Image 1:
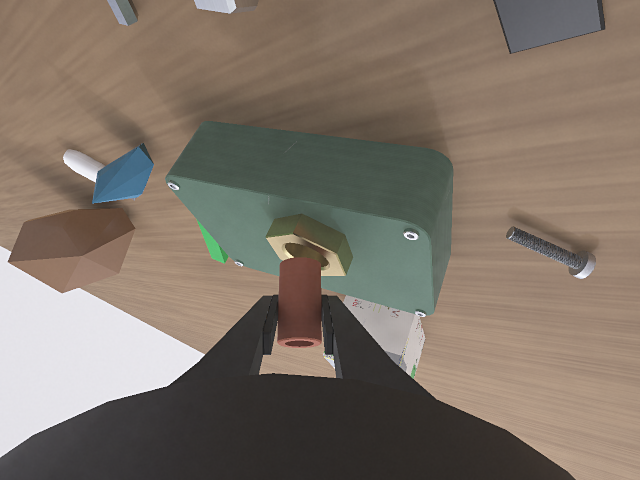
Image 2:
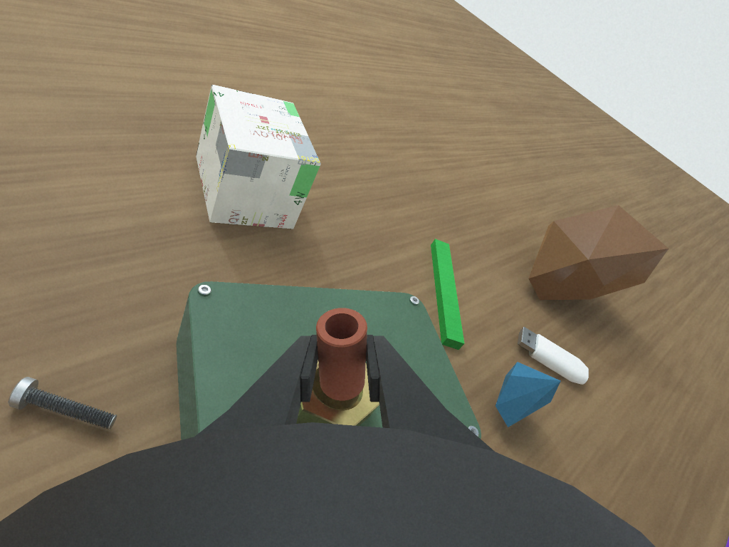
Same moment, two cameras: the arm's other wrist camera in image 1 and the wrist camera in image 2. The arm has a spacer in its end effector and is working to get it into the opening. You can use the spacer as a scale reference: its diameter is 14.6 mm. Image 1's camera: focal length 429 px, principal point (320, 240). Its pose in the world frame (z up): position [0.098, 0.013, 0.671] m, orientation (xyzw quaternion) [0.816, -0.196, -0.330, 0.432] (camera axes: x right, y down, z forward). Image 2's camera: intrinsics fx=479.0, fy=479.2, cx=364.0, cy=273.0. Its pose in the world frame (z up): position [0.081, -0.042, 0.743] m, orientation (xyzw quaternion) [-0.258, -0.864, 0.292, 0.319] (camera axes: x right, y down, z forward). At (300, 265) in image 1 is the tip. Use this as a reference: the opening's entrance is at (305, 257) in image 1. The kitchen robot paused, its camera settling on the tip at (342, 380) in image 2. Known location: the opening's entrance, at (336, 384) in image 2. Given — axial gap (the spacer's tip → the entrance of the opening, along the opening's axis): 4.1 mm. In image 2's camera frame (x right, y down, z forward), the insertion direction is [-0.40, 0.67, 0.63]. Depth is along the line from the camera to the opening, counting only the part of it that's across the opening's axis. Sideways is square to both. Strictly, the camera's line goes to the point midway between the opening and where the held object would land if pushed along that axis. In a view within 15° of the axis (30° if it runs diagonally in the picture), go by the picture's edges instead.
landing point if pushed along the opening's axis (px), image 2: (337, 387)
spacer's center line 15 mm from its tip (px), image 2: (342, 352)
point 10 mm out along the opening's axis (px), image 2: (348, 367)
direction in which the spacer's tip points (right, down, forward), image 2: [-0.02, 0.72, 0.69]
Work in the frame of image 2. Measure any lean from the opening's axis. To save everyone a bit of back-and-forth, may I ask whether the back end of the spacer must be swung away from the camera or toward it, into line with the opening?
Away
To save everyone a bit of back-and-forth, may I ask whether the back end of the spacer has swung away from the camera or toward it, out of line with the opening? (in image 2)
Toward
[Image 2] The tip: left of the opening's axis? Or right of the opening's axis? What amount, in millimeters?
1 mm right
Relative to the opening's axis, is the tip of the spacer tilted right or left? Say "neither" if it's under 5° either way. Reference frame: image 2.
right
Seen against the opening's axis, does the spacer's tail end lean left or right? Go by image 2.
left
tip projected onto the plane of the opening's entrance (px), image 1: (304, 255)
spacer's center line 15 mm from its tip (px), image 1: (299, 306)
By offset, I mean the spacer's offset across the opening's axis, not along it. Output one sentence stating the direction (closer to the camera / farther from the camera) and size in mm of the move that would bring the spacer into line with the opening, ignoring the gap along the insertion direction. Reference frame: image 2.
Move it 1 mm farther from the camera.
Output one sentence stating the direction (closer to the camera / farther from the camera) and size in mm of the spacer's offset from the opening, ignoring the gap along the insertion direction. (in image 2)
The spacer is 1 mm closer to the camera.
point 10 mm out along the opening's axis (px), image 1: (294, 281)
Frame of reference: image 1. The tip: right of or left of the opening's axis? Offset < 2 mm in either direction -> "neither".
neither
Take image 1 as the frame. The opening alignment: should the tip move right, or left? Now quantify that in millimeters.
0 mm
